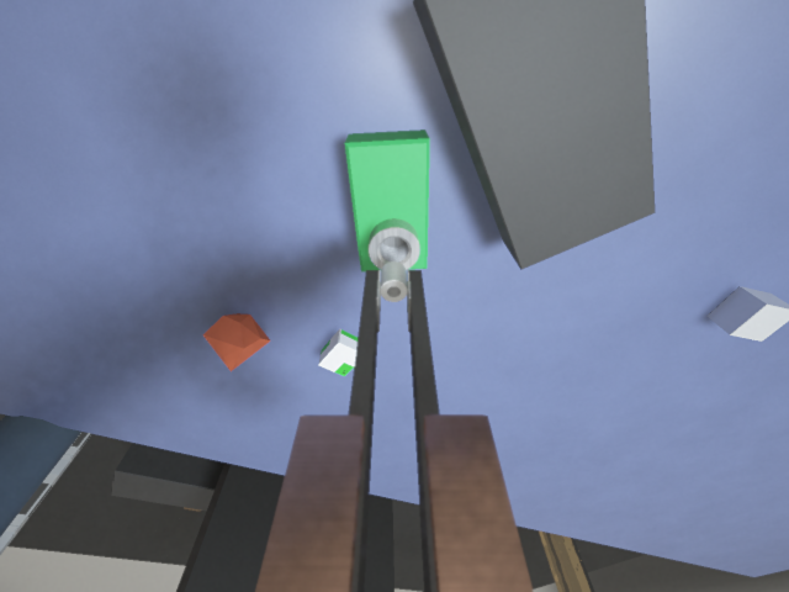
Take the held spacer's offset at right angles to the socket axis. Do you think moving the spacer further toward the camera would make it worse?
No

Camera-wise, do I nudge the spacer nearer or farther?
nearer

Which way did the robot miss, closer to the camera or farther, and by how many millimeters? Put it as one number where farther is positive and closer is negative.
+6.6 mm
